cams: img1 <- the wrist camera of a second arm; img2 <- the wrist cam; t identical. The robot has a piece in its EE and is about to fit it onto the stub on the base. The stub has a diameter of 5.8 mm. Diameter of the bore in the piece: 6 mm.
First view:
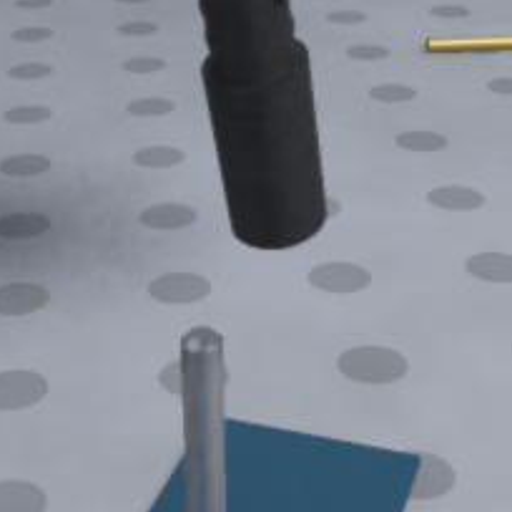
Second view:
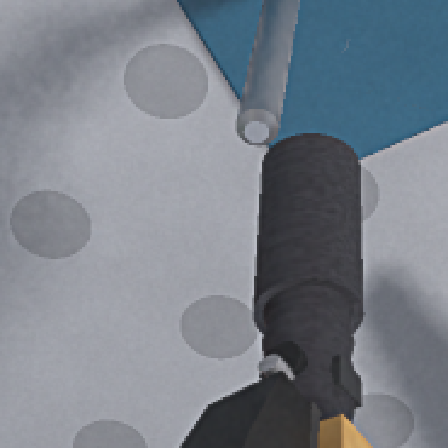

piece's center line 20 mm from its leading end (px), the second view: (308, 303)
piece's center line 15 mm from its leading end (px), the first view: (262, 113)
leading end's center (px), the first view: (278, 219)
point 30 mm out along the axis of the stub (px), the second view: (230, 270)
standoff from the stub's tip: 17.2 mm

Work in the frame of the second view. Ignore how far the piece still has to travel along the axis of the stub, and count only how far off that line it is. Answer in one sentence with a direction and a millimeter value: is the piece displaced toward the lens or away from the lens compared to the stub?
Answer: It is displaced 6.8 mm toward the lens.
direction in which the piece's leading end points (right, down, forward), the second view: [-0.04, -0.59, 0.81]
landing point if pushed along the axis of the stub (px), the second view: (319, 96)

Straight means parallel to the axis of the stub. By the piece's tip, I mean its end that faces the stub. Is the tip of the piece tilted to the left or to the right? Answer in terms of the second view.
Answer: The tip is tilted to the left.
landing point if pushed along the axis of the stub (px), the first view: (276, 341)

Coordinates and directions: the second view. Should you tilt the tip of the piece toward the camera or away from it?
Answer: away
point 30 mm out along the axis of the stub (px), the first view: (196, 111)
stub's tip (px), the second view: (256, 132)
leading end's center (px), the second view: (311, 166)
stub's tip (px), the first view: (201, 332)
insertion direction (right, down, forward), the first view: [0.03, 0.79, 0.61]
